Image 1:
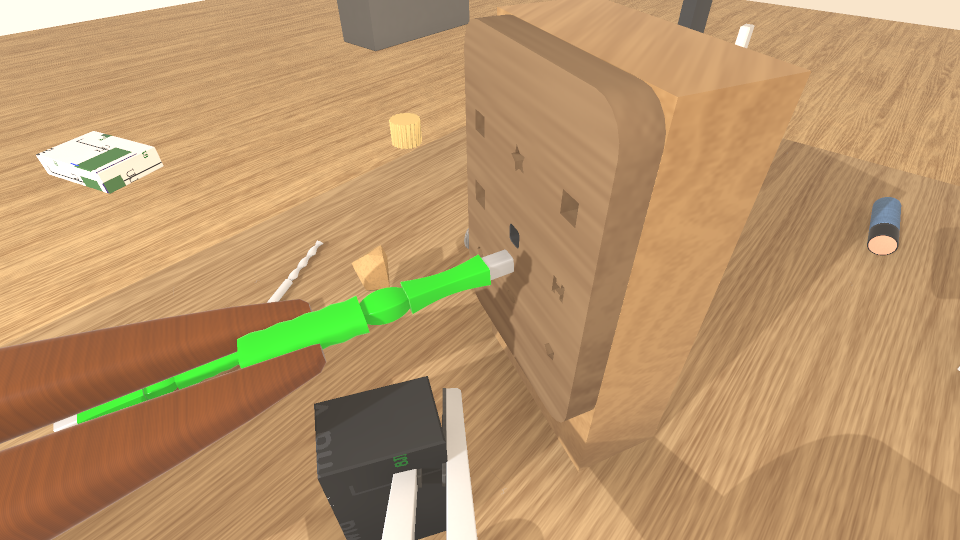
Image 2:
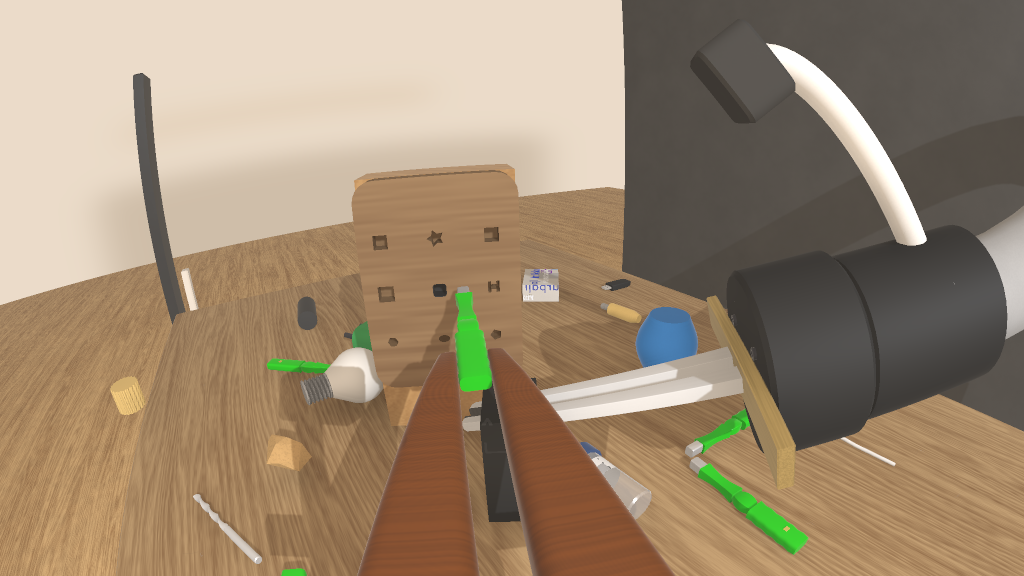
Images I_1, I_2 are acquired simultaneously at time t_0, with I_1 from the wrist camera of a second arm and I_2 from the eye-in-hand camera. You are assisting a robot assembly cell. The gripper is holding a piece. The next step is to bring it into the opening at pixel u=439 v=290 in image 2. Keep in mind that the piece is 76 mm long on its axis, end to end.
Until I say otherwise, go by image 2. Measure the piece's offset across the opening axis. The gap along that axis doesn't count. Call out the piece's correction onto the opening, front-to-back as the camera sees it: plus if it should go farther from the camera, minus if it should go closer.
+2.0 mm
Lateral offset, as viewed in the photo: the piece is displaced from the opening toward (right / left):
Right
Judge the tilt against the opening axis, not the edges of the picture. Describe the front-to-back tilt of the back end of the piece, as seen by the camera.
Leaning away from the camera
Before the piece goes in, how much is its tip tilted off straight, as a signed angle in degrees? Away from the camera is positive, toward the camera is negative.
-4°
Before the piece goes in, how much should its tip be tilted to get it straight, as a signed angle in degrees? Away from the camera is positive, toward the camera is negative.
+4°
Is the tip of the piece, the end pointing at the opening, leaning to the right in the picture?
No
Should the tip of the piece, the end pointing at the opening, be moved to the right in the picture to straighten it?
Yes
